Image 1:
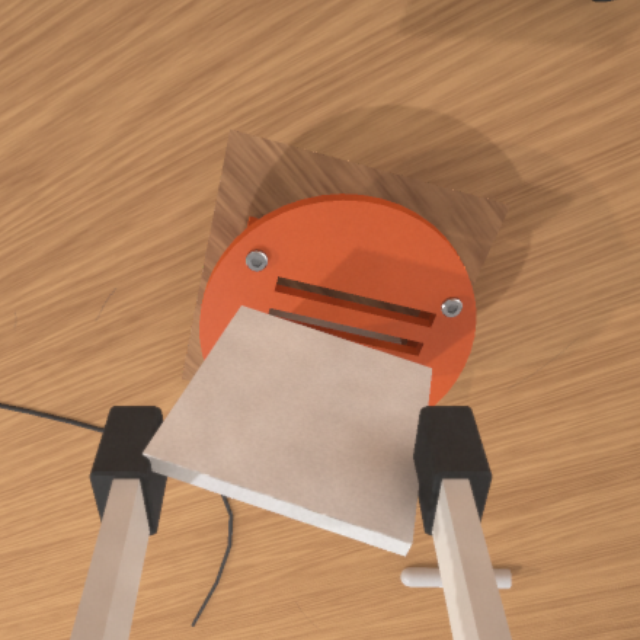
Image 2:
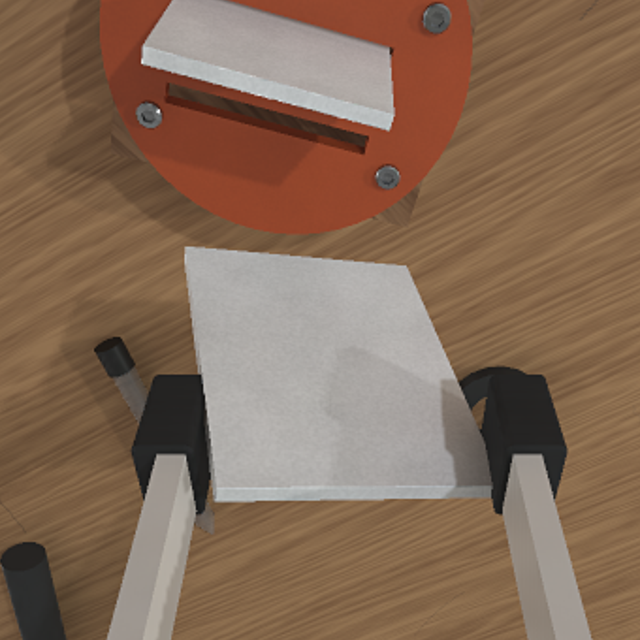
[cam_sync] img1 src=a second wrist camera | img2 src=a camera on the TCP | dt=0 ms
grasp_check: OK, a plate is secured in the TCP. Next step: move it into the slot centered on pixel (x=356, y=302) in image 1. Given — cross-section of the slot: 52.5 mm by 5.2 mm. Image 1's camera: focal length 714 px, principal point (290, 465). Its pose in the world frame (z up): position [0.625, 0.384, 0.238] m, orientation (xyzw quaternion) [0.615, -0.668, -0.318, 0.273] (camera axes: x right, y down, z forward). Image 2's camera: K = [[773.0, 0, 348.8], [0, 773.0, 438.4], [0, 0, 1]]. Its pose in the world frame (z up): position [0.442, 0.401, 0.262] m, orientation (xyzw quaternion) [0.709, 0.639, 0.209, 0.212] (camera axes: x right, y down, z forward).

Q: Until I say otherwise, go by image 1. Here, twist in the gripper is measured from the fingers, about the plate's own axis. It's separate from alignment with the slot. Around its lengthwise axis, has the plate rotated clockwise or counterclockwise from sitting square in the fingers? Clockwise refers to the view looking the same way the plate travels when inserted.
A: clockwise

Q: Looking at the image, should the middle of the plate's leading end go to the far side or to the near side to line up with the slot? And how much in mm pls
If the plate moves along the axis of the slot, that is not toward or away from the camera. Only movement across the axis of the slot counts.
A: far side, 15.3 mm

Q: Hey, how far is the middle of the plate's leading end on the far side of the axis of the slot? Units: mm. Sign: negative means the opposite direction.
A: -15.3

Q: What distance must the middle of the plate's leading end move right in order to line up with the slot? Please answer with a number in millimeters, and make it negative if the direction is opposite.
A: +7.7

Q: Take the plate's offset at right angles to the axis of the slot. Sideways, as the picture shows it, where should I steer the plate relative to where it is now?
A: Further right

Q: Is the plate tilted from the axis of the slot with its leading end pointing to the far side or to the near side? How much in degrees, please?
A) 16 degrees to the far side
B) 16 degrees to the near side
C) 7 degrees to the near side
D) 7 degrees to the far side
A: D
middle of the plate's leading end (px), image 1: (334, 342)
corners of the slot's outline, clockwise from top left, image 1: (278, 276), (436, 314), (430, 327), (274, 291)
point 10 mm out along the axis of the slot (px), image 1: (359, 318)
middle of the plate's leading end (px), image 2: (299, 262)
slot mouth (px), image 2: (268, 119)
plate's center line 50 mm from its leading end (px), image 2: (345, 421)
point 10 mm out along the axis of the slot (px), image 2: (264, 135)
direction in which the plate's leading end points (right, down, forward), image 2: [-0.21, -0.73, 0.65]
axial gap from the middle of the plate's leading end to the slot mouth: 46.9 mm
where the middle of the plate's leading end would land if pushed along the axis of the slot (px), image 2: (310, 171)
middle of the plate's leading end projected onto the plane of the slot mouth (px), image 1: (325, 262)
